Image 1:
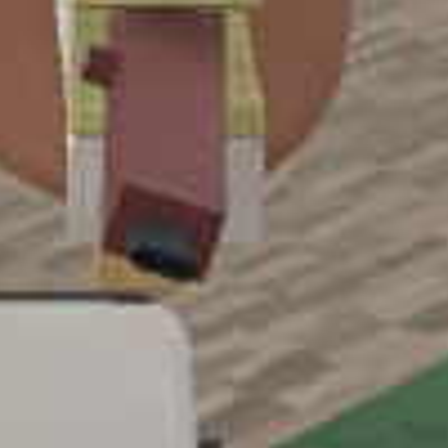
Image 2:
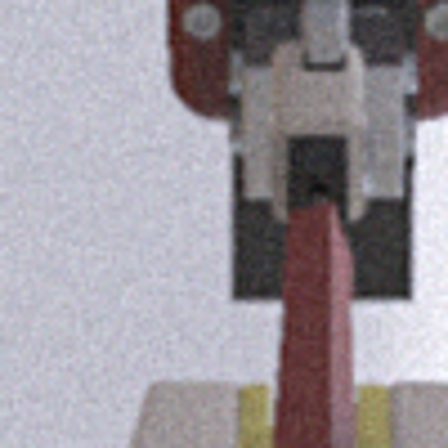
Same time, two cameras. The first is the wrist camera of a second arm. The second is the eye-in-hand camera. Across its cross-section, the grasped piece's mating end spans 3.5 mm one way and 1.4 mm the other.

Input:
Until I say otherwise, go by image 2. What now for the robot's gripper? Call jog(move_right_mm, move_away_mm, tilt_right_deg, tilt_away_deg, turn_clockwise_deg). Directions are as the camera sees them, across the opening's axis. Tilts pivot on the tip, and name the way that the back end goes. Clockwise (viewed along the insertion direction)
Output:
jog(-0.2, 4.7, 1, 1, 18)
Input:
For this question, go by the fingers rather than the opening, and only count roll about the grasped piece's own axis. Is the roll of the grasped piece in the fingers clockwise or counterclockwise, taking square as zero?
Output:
counterclockwise
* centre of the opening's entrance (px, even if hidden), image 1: (63, 351)
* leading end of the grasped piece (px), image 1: (163, 264)
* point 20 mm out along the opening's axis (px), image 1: (71, 210)
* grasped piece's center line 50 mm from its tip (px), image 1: (166, 23)
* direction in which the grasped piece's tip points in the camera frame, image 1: [-0.05, 0.16, -0.99]
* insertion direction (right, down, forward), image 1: [-0.02, 0.18, -0.98]
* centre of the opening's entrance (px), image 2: (318, 199)
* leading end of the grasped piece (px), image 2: (320, 210)
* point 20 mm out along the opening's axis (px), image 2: (318, 306)
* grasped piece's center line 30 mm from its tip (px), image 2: (316, 380)
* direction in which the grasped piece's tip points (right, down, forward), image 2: [0.01, -0.31, 0.95]
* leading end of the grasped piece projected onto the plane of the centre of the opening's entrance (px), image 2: (320, 154)
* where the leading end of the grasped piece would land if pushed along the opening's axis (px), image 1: (167, 347)
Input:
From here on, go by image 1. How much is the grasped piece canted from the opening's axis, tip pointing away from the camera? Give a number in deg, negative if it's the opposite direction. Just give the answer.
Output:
-1
